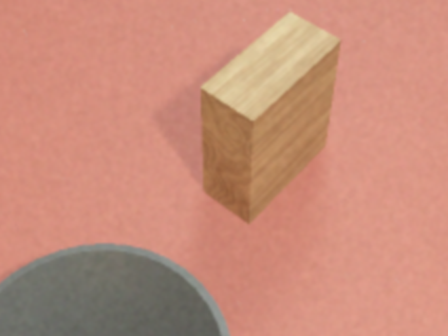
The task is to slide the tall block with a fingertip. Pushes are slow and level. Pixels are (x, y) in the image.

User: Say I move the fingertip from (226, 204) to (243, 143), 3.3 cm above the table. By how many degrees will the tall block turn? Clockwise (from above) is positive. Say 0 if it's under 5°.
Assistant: 24
